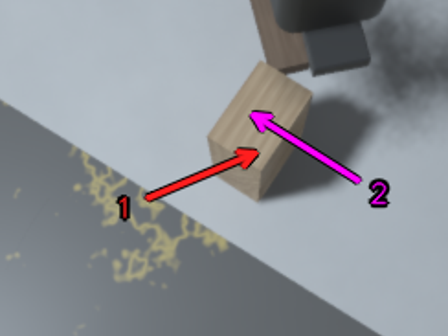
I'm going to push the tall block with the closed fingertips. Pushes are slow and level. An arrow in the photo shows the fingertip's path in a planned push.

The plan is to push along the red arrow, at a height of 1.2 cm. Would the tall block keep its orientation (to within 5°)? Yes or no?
Yes
